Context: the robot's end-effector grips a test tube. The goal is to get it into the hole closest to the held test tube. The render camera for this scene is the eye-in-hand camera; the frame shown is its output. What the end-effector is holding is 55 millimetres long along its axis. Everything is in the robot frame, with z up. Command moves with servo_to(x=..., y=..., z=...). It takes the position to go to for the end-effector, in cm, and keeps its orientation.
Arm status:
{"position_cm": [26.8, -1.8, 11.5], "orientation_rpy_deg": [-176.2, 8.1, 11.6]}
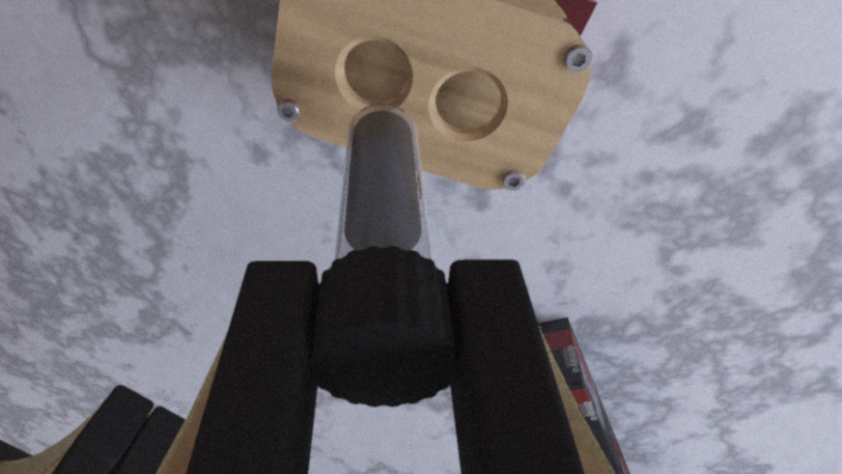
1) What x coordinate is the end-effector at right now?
26.8
